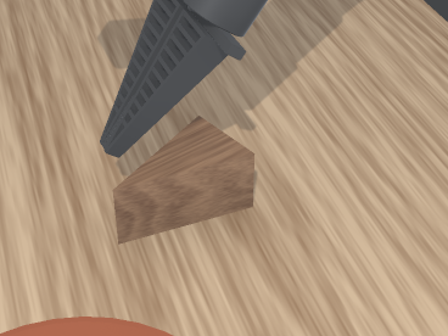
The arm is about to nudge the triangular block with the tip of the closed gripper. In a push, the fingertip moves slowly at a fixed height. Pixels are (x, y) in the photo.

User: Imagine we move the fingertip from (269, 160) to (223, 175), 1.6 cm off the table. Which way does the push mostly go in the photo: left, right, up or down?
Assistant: left

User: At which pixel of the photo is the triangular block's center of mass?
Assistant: (191, 178)

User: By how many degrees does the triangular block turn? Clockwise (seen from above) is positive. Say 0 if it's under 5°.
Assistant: 0
